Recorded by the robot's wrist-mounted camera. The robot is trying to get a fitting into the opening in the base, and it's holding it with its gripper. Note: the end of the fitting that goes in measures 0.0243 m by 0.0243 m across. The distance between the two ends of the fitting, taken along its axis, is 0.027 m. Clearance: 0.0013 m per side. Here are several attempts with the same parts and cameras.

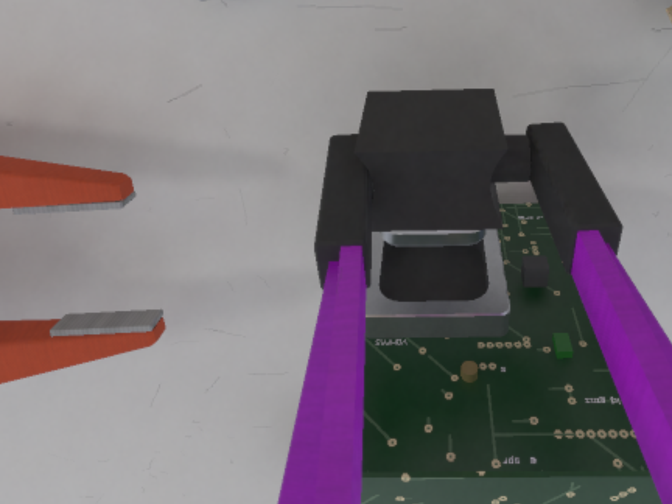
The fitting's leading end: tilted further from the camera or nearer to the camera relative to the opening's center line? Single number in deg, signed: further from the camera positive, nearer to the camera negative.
0
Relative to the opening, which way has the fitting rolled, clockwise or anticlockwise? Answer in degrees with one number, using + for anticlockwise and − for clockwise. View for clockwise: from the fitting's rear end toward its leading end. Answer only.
0
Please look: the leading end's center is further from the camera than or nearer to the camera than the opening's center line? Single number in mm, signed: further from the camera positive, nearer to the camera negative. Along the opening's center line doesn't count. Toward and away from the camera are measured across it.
0.0
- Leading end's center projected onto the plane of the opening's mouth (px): (434, 261)
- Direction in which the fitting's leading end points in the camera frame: [0.03, 0.86, 0.51]
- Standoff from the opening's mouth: 15.3 mm

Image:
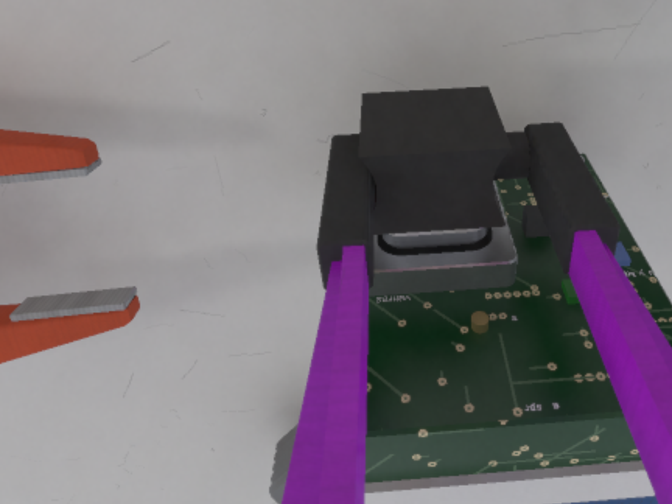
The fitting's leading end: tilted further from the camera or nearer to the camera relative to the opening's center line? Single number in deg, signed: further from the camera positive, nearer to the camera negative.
0
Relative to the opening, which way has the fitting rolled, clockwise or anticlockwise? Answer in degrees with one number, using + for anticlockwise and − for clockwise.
0
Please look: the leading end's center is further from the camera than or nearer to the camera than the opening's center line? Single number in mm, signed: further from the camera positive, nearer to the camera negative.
0.0
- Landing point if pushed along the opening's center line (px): (432, 214)
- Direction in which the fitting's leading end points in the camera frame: [0.03, 0.85, 0.52]
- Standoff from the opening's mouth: 0.4 mm

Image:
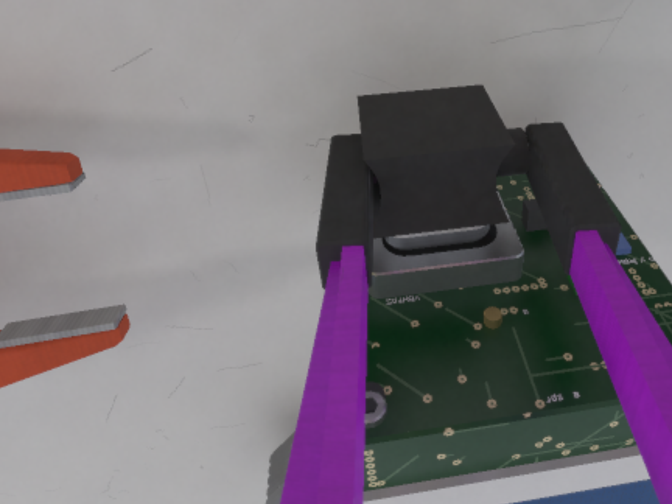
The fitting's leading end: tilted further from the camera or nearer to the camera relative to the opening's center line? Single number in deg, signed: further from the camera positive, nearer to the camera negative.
0
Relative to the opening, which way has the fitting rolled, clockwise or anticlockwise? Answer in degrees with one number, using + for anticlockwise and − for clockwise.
0
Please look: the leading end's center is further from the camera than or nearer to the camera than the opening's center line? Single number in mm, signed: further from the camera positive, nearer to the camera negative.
0.0
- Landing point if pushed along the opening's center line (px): (431, 213)
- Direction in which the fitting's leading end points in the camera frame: [0.03, 0.85, 0.52]
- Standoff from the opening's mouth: 0.2 mm

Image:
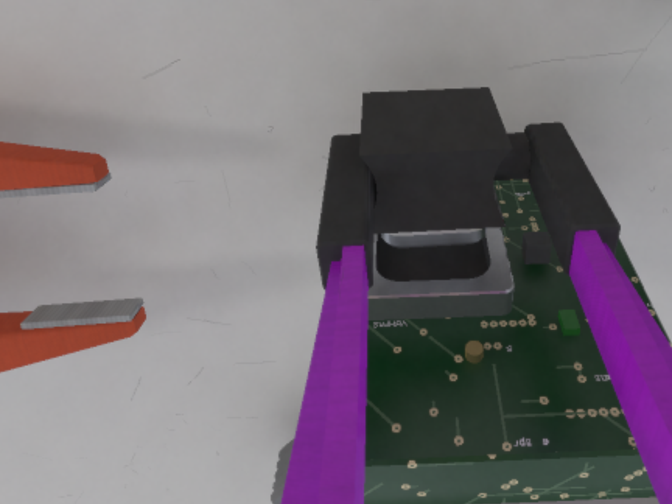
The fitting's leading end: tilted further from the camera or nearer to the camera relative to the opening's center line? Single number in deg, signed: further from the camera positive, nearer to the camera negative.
0
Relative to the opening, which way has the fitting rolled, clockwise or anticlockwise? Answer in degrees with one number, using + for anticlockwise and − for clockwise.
+2
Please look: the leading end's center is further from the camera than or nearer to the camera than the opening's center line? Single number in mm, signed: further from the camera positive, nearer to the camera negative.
+2.4
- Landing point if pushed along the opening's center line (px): (431, 232)
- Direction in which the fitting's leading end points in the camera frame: [0.02, 0.86, 0.52]
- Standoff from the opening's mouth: 6.2 mm

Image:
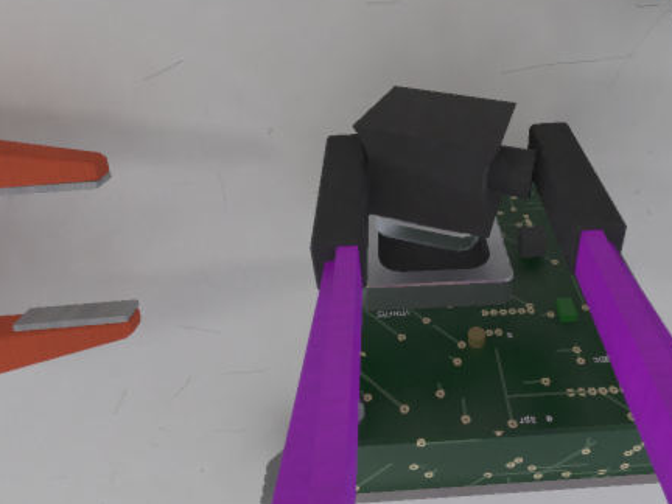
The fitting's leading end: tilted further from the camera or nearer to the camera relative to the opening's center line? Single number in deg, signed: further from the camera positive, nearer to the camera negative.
-5
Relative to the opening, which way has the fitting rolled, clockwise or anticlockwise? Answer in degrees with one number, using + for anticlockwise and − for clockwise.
-20
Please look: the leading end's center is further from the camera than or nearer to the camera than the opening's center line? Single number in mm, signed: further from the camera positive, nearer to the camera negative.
-3.8
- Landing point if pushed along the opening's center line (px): (433, 243)
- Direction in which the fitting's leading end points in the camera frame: [-0.05, 0.91, 0.41]
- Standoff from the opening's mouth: 8.1 mm
